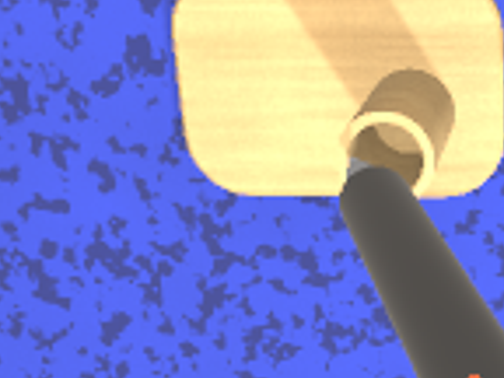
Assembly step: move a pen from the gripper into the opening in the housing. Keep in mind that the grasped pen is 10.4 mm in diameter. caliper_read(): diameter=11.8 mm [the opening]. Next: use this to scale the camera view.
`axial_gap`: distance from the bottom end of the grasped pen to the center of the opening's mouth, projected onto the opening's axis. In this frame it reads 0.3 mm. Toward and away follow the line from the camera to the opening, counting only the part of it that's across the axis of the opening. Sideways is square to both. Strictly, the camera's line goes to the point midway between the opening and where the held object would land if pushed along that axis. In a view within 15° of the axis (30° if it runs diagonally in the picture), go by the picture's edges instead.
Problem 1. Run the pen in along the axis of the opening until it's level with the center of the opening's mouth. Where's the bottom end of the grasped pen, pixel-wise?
(352, 159)

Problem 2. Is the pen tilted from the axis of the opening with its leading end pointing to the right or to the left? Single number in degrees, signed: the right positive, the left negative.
-15

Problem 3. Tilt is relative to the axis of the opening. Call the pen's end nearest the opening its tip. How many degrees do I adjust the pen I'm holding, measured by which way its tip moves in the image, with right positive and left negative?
15°

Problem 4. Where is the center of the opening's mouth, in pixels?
(385, 160)

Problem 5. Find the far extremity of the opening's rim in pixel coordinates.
(367, 190)

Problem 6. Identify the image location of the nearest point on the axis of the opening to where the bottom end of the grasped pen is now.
(385, 160)

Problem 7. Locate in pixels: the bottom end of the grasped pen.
(352, 159)

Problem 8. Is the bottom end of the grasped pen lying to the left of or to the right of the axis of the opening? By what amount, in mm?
4.4 mm left

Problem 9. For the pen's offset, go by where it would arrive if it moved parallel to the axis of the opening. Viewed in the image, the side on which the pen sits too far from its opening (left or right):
Left

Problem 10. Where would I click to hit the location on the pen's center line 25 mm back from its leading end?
(377, 205)
